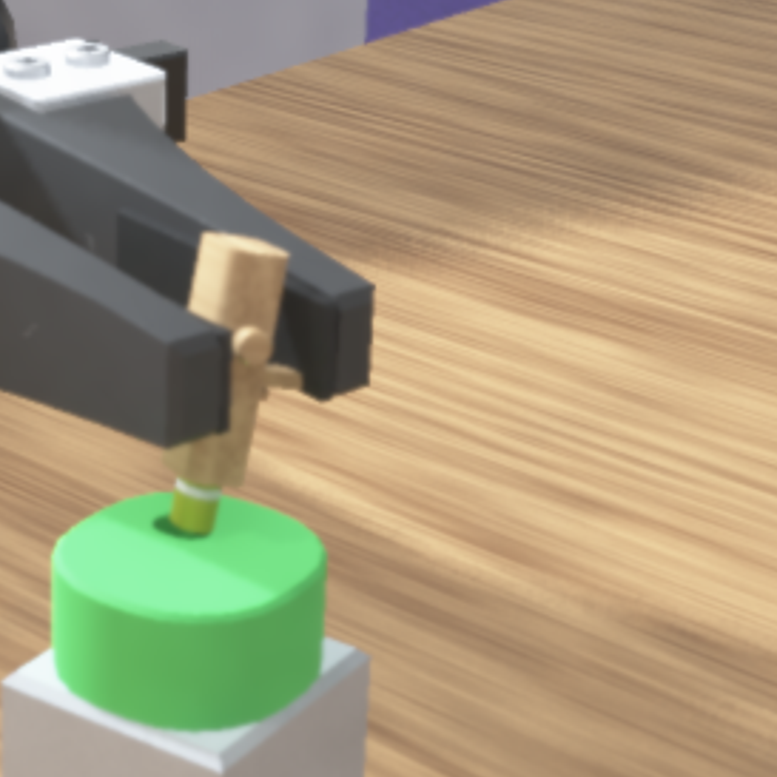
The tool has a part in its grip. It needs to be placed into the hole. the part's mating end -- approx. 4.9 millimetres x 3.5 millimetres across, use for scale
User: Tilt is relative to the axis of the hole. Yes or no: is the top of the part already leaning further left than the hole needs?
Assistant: no
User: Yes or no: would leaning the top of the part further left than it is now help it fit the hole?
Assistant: yes
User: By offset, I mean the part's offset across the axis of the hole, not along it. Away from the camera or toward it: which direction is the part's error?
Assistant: Toward the camera.
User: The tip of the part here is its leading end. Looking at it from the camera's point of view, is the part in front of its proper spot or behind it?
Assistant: front
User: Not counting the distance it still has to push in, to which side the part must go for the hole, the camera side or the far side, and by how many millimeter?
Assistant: To the far side, 1.0 mm.
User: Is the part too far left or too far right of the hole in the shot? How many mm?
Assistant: Right, 0.8 mm
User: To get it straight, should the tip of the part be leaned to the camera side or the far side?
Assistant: Lean it 12.8° to the far side.
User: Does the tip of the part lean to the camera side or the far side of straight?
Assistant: It leans to the camera side, by 12.8°.
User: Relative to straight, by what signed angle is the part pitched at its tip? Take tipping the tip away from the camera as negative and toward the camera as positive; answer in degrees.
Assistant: +12.8°
